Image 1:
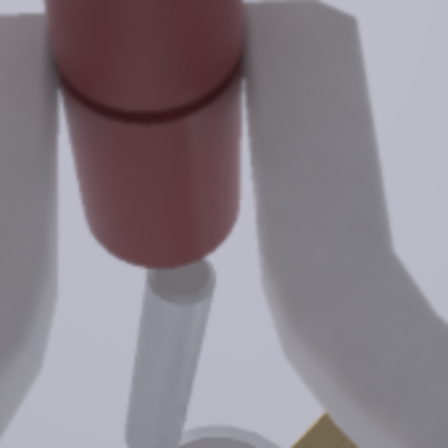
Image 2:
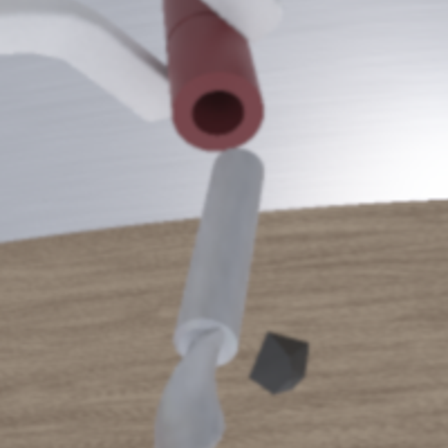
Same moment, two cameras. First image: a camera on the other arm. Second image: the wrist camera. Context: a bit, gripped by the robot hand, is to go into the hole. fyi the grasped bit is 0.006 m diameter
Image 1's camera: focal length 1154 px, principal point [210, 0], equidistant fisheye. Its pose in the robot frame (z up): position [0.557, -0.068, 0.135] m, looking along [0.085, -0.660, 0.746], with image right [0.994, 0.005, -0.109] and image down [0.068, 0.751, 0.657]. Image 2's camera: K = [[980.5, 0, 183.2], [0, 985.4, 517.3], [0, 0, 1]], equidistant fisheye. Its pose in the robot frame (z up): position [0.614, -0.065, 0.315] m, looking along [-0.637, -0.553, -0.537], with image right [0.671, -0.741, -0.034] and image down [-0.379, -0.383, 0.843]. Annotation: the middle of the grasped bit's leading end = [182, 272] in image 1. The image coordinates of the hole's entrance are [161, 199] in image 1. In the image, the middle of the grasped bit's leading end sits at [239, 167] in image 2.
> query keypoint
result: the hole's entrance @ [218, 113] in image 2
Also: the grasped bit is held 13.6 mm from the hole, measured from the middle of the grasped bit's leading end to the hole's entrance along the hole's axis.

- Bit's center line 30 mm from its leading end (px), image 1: [153, 432]
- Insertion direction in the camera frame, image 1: [-0.01, -0.66, -0.75]
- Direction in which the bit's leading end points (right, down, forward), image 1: [0.12, -0.75, -0.65]
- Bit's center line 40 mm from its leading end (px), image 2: [191, 414]
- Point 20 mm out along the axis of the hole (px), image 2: [231, 199]
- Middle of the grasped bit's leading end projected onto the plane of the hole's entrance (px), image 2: [229, 111]
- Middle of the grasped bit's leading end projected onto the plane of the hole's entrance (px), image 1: [176, 189]
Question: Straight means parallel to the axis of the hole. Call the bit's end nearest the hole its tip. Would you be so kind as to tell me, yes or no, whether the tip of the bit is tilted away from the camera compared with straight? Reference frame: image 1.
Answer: Yes
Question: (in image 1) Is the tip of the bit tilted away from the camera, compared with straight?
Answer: Yes
